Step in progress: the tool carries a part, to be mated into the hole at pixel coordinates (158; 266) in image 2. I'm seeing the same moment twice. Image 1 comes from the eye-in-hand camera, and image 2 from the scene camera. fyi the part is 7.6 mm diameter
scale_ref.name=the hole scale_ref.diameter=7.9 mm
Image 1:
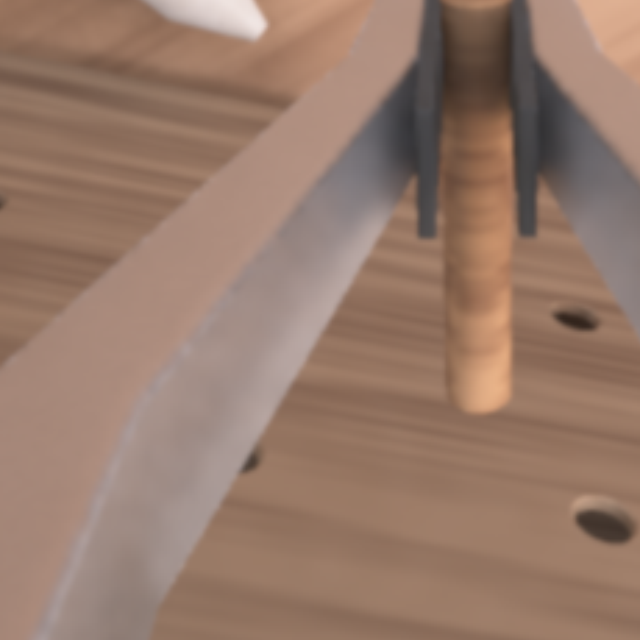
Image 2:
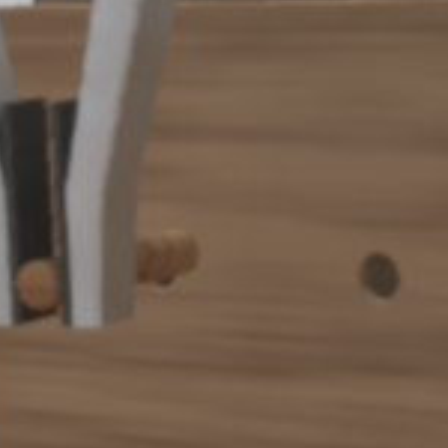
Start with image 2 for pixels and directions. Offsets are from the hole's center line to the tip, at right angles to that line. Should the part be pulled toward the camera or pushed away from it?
pushed
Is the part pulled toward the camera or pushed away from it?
pulled
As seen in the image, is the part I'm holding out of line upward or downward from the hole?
upward
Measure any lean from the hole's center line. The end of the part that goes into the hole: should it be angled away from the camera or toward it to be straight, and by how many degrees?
Toward the camera, 13°
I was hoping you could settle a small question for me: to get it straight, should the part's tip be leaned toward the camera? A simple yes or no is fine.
Yes
